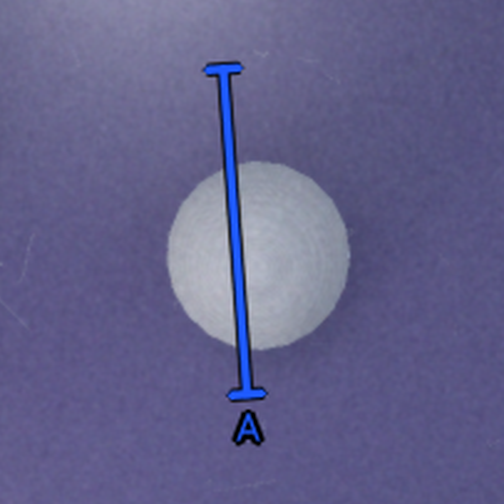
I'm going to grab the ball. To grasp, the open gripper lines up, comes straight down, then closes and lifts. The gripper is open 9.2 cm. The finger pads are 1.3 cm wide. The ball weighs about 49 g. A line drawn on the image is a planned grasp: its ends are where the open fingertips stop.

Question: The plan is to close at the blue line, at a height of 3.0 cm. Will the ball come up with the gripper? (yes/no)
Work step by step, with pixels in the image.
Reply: Open fingertips: [223, 69] and [247, 394]
Way in: clear.
The fingers overlap it by 2.4 cm from their tips.
Width at the pads: 5.2 cm
Once gripped, the pads press on it about 10° from head-on.
Weight: about 49 g
Center of mass: [258, 258], 0.6 cm horizontally from the middle of where it's gripped
The pads can hold that.
Answer: yes
